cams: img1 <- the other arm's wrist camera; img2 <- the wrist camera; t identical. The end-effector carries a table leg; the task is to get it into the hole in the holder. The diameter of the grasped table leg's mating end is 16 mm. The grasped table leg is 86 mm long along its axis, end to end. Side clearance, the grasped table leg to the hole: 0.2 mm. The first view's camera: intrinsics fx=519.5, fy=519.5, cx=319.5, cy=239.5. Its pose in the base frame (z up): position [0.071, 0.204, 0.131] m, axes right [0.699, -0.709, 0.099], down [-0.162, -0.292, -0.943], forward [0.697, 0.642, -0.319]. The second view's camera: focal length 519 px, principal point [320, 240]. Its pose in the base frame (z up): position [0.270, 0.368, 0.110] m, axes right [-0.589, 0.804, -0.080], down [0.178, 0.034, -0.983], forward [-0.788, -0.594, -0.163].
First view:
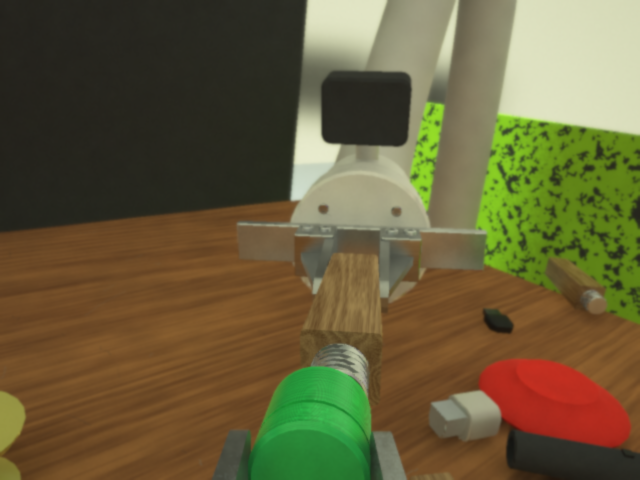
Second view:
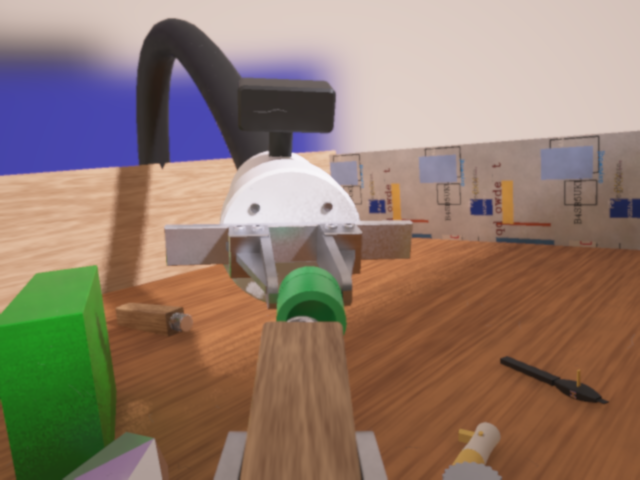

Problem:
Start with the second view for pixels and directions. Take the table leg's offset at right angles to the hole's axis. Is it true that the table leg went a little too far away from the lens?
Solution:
Yes
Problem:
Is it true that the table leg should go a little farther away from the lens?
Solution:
No
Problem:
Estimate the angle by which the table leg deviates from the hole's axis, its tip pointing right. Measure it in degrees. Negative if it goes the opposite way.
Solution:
+1
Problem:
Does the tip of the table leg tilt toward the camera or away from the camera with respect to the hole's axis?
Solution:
Away
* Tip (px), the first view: [335, 398]
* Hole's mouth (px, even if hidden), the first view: [320, 413]
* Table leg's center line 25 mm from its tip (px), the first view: [343, 348]
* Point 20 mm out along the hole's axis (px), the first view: [327, 374]
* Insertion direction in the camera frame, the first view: [-0.10, 0.19, -0.98]
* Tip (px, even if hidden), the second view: [302, 340]
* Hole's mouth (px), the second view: [311, 323]
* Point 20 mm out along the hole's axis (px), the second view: [313, 354]
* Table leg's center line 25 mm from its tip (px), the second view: [302, 376]
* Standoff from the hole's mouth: 9.3 mm
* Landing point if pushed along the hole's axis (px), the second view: [302, 326]
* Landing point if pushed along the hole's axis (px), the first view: [333, 418]
